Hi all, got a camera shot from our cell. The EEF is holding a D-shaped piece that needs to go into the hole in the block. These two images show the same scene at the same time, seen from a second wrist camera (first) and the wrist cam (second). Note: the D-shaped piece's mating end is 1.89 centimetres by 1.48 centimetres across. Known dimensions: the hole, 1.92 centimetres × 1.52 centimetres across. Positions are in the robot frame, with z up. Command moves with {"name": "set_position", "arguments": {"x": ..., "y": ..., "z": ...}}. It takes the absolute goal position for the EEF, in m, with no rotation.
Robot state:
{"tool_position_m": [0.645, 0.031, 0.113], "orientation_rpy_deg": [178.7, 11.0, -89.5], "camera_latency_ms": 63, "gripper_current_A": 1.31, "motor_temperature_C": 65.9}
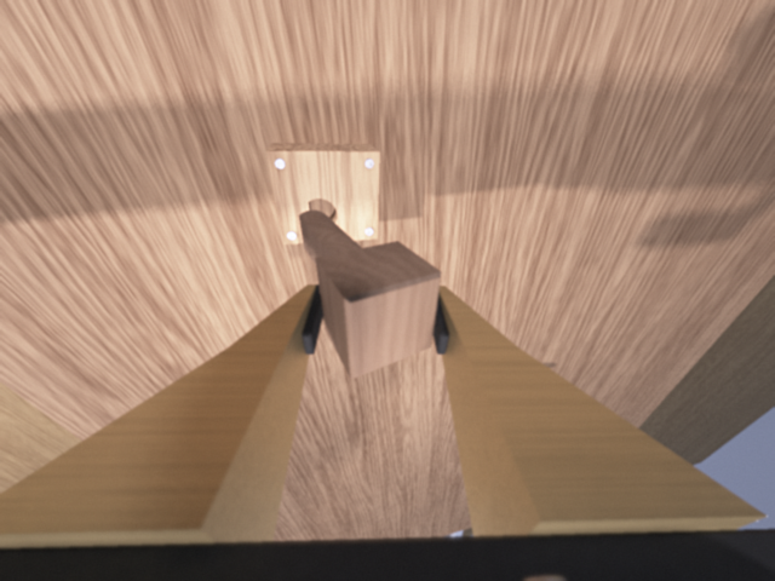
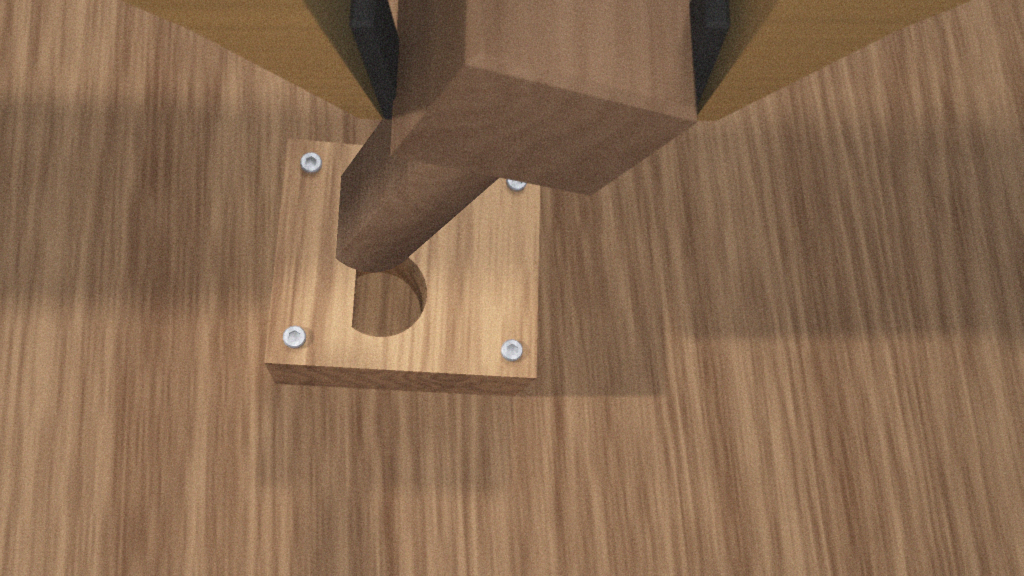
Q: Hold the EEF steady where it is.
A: {"name": "set_position", "arguments": {"x": 0.645, "y": 0.031, "z": 0.113}}
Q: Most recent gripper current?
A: 1.31 A
